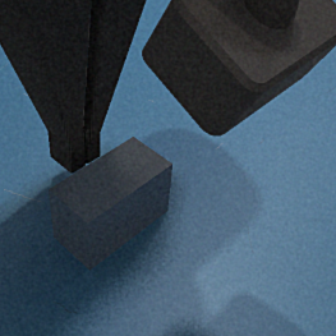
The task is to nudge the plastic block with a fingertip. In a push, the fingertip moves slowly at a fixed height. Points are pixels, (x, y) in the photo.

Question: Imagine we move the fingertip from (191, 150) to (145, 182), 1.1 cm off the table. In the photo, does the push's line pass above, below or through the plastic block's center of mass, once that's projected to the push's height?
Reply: Through it

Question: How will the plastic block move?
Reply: It slides along with almost no turn.
